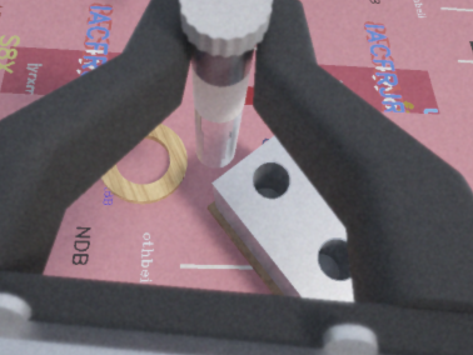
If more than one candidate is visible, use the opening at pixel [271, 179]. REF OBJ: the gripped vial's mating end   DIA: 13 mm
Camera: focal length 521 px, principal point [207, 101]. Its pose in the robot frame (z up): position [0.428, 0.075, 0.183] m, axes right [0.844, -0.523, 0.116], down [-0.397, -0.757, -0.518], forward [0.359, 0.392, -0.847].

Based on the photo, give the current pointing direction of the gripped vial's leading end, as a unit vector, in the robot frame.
[0.17, 0.07, -0.98]

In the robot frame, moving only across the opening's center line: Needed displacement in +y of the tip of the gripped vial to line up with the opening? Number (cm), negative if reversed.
-1.23

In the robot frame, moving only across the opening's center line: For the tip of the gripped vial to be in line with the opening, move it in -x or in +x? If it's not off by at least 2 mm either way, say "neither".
+x

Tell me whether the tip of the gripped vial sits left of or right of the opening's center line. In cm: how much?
left, 2.02 cm

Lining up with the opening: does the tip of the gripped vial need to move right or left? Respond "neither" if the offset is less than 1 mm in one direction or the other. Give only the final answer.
right

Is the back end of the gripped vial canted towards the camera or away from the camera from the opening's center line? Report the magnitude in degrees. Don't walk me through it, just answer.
towards, 1°

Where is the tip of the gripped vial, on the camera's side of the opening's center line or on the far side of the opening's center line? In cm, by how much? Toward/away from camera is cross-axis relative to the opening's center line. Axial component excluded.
far side, 0.05 cm

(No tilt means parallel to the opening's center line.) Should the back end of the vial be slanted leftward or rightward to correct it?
It should be slanted leftward.

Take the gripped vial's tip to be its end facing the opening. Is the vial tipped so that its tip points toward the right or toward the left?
Its tip points toward the left.

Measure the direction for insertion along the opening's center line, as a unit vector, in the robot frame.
[0.21, 0.02, -0.98]

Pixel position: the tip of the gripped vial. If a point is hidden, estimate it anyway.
[215, 149]

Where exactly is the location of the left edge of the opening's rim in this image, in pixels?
[252, 178]

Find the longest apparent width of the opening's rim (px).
37 px

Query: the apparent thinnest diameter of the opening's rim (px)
35 px

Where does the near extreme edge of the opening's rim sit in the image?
[270, 197]

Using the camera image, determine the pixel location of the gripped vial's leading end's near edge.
[214, 167]

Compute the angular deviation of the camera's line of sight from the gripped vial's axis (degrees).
17°

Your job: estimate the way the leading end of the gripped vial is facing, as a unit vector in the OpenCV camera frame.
[-0.01, 0.38, 0.92]

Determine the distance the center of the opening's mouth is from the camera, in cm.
20.2 cm

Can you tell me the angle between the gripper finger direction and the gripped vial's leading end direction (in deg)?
63°

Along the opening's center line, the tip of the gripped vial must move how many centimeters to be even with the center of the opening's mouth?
3.02 cm

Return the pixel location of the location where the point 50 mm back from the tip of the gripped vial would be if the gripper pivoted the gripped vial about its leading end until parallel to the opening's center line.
[207, 84]

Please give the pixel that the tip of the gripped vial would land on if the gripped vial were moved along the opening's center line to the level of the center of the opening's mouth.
[218, 175]
